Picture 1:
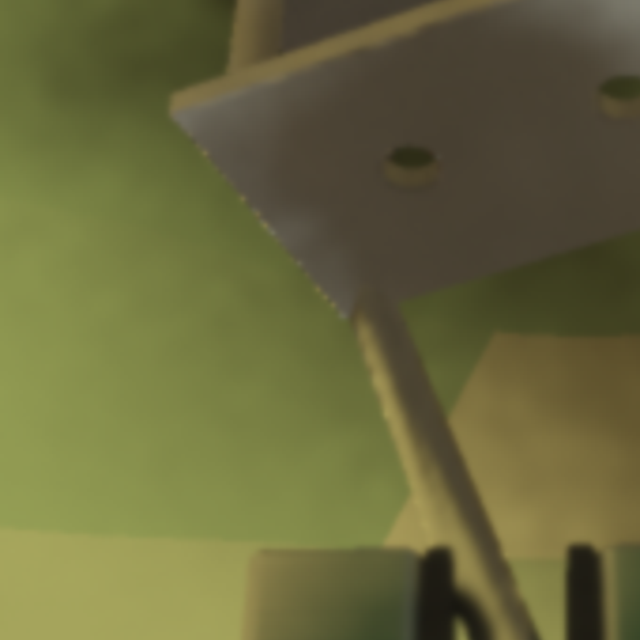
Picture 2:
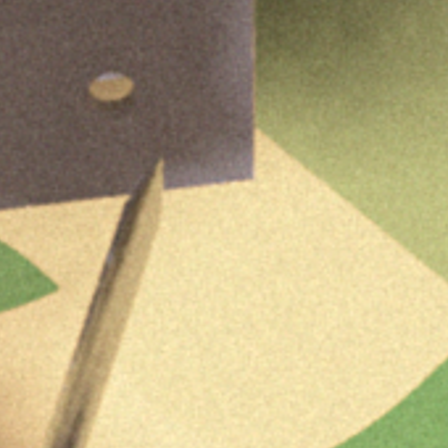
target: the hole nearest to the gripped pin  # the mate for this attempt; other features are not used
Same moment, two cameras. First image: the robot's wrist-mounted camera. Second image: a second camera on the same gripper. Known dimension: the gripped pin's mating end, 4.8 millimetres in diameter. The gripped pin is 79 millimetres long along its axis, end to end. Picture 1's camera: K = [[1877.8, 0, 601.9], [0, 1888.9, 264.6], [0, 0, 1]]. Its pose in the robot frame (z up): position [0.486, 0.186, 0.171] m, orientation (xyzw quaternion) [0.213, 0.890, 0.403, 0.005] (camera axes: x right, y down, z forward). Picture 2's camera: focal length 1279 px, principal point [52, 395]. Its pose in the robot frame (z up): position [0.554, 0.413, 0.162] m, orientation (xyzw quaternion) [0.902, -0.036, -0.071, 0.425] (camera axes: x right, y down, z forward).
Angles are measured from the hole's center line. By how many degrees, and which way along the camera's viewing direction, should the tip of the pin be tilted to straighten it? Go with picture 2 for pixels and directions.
18° away from the camera
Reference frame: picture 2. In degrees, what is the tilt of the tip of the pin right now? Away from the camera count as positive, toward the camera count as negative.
-18°
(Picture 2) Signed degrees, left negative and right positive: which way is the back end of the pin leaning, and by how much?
-23°
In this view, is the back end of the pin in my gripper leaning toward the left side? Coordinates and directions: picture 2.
Yes
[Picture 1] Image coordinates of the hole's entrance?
[410, 170]
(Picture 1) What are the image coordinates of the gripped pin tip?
[363, 286]
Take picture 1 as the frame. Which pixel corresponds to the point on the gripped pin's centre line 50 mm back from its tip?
[468, 549]
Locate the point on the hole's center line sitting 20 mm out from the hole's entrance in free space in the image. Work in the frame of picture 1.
[404, 322]
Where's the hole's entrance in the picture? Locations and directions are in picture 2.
[112, 96]
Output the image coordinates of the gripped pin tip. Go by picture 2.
[160, 160]
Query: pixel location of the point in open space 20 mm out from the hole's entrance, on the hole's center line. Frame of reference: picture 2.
[123, 201]
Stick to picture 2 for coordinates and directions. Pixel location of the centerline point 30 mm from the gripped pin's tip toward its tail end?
[84, 384]
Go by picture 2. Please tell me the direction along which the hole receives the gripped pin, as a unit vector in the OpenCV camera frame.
[-0.04, -0.76, 0.64]
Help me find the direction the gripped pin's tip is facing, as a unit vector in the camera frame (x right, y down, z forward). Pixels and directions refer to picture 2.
[0.31, -0.90, 0.31]
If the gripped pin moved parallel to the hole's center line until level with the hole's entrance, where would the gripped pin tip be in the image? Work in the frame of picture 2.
[150, 90]
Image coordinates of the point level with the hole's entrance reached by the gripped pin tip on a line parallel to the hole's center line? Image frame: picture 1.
[369, 185]
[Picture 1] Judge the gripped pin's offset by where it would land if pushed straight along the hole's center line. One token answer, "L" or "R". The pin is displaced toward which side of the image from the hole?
L
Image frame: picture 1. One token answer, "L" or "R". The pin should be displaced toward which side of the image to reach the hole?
R
